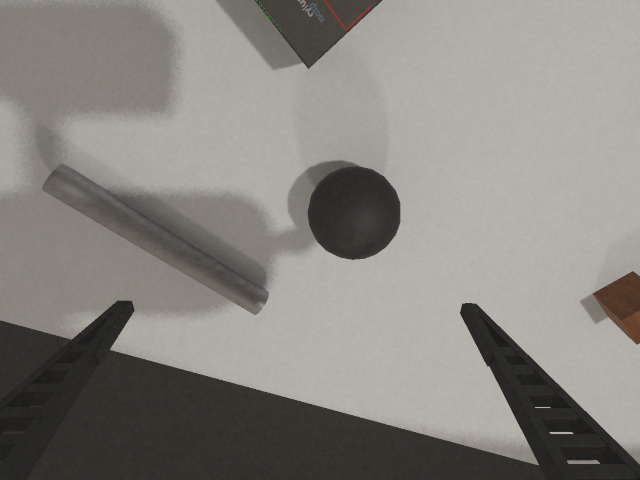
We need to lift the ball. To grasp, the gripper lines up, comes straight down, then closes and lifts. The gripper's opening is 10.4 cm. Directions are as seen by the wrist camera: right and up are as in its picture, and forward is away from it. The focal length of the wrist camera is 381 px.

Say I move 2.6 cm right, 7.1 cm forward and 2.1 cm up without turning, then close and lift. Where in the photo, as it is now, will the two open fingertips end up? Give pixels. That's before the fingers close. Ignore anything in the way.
(254, 238) and (459, 241)

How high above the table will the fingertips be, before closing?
2.9 cm

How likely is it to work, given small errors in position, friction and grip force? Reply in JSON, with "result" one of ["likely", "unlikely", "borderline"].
{"result": "borderline"}

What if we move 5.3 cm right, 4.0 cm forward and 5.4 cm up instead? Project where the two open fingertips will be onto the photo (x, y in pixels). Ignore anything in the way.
(306, 159) and (550, 163)

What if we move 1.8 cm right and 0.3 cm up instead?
(191, 294) and (517, 297)

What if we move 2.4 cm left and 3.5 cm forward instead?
(117, 290) and (372, 292)

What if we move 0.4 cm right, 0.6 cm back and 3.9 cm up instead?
(138, 178) and (481, 184)

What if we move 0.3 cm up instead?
(133, 296) and (460, 299)

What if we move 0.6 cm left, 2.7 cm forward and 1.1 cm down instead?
(151, 320) and (419, 322)
